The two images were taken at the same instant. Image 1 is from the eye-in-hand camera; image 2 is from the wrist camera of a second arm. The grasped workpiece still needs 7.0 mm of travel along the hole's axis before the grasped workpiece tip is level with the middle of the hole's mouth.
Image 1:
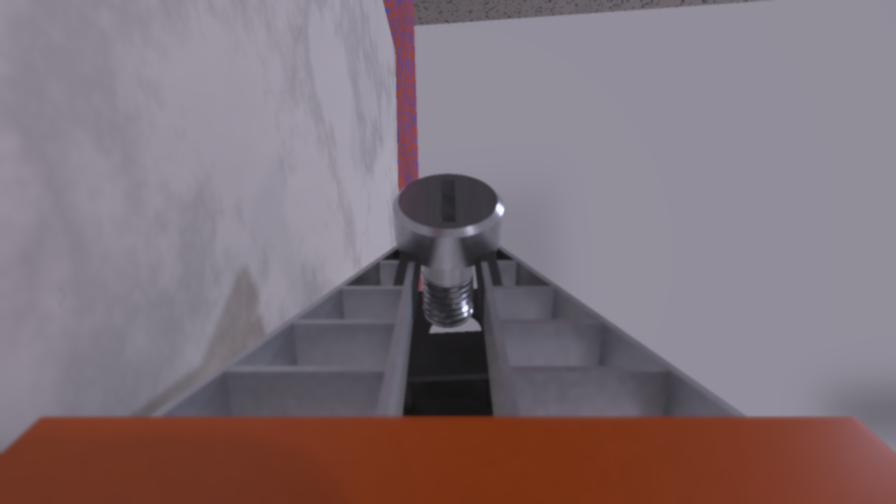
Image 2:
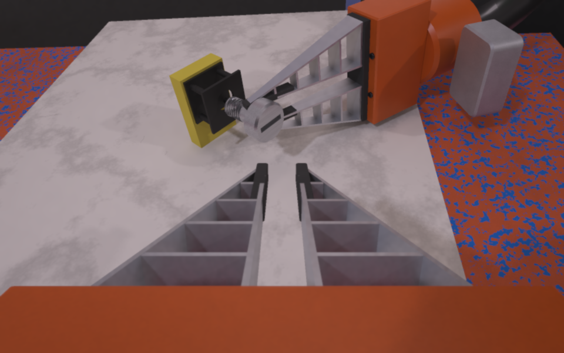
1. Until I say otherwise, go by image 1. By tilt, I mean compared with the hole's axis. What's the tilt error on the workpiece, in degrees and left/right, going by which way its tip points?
4° left
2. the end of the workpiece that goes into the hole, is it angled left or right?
left
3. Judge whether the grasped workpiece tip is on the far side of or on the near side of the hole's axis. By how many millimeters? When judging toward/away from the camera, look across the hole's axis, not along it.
1 mm to the far side
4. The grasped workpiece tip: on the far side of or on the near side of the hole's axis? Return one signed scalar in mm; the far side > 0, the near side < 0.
1
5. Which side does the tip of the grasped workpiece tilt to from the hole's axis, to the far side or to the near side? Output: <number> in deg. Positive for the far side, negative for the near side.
1
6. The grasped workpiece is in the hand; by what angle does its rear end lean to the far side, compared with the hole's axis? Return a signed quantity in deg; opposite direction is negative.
-1
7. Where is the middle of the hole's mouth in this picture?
[454, 327]
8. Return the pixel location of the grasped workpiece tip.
[448, 311]
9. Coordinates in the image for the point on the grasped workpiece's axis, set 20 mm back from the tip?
[448, 263]
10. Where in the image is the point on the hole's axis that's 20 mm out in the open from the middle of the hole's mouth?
[451, 281]
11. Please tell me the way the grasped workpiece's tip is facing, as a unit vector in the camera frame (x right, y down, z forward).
[0.00, 0.78, 0.63]
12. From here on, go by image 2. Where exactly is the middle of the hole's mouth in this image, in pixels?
[225, 100]
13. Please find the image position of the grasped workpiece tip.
[231, 105]
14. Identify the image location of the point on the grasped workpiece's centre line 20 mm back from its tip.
[249, 113]
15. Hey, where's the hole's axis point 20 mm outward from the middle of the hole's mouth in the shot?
[243, 109]
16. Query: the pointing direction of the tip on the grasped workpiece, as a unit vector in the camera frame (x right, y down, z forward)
[-0.73, -0.40, 0.55]
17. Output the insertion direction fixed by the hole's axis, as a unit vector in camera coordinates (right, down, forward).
[-0.73, -0.45, 0.51]
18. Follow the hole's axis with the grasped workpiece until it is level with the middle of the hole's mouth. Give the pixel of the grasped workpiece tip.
[225, 102]
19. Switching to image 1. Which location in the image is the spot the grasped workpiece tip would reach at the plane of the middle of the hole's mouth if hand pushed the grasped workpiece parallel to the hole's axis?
[449, 326]
